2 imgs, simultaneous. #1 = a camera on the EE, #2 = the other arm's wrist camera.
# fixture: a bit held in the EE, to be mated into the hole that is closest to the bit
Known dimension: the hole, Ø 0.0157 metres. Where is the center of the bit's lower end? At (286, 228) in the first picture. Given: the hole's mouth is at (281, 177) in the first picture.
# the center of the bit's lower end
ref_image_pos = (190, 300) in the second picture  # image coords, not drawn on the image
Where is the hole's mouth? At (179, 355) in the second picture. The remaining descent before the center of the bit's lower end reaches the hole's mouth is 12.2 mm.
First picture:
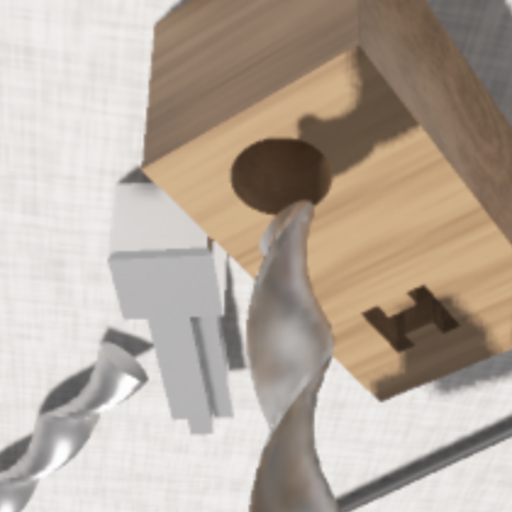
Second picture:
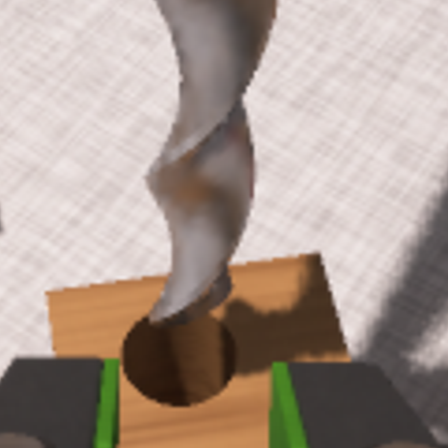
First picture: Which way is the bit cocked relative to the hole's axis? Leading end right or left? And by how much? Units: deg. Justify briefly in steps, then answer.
Leading end at (286, 228)
30 mm back along its center line: (292, 389)
If it were straight, that would be at (285, 389)
The difference has a component of 6.7 px right
At about 7.39 px/mm, that's 6.7 / 7.39 = 0.9 mm
Its tail end leans asin(0.9 / 30) = 2° that way, so its leading end points left
=> Left, 2°
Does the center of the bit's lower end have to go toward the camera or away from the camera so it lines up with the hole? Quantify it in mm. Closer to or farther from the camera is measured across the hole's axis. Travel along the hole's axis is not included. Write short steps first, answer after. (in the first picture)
The first picture: leading end at (286, 228), hole at (281, 177)
The second picture: leading end at (190, 300), hole at (179, 355)
Let g be the gap along the axis, d the offset away from the first picture's camera, and s the offset to the right in the first picture
s ≈ 0.9 mm
In the first picture it looks 7.2 mm out along the axis: 0.68 g + 0.74 d = 7.2
In the second picture it looks 7.0 mm out along the axis: 0.51 g - 0.78 d - 0.36 s = 7.0
Solving: g = 12.2 mm, d = -1.4 mm
=> Away, 1.4 mm
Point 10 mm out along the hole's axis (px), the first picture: (280, 225)
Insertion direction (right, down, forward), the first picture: [0.00, -0.86, 0.52]
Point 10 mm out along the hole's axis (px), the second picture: (179, 315)
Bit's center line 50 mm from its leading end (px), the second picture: (210, 29)
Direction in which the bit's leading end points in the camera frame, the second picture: [0.01, 0.56, 0.83]
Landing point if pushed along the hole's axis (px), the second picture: (189, 349)
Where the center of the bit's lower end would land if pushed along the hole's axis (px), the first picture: (287, 170)
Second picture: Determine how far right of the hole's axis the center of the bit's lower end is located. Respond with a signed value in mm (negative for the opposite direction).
+1.4
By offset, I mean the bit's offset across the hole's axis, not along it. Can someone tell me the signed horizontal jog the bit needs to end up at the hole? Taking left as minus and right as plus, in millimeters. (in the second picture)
-1.4 mm
